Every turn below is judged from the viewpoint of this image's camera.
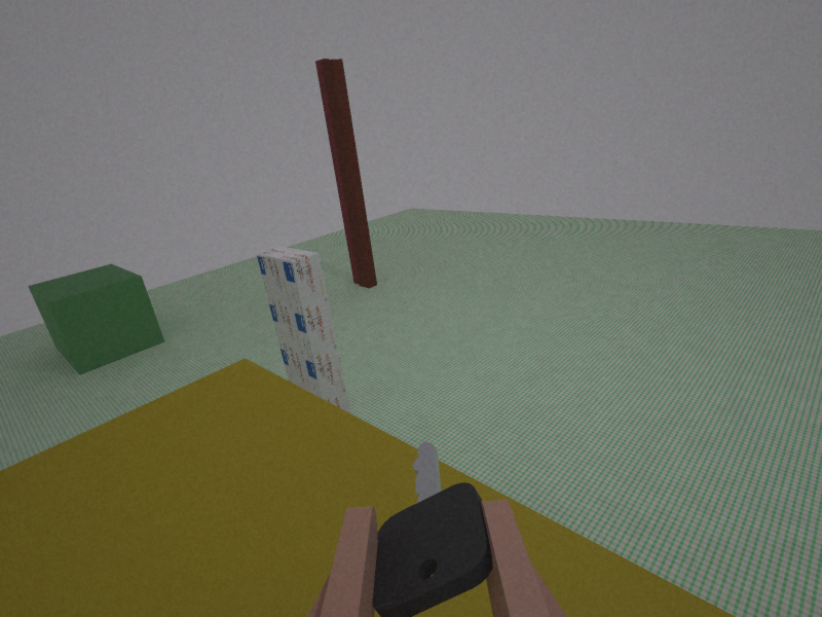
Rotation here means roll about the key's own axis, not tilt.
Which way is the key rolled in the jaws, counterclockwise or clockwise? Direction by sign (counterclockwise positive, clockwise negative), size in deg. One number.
+27
